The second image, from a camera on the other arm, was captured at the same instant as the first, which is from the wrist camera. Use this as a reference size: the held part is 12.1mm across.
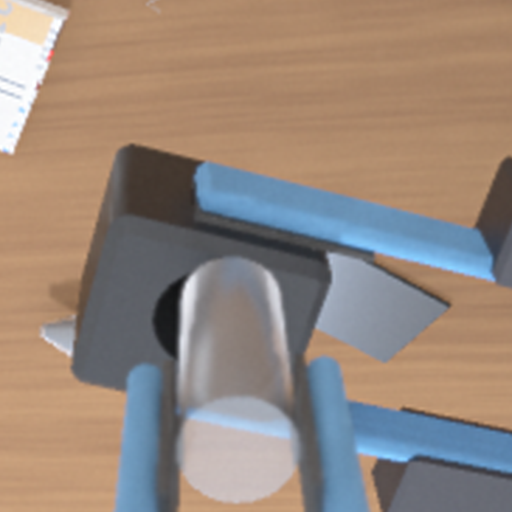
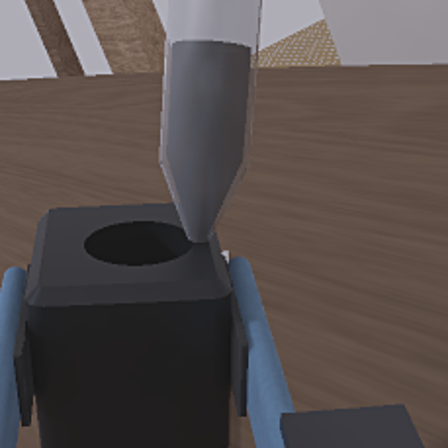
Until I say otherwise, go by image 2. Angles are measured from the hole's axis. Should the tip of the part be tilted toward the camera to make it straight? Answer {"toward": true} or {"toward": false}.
{"toward": false}

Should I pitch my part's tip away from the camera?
Yes.

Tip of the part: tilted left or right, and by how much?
Left by 5°

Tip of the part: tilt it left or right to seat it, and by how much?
Right by 5°

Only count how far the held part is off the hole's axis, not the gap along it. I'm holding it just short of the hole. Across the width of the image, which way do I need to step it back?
To the left.

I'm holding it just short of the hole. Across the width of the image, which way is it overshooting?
To the right.

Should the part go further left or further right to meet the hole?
left
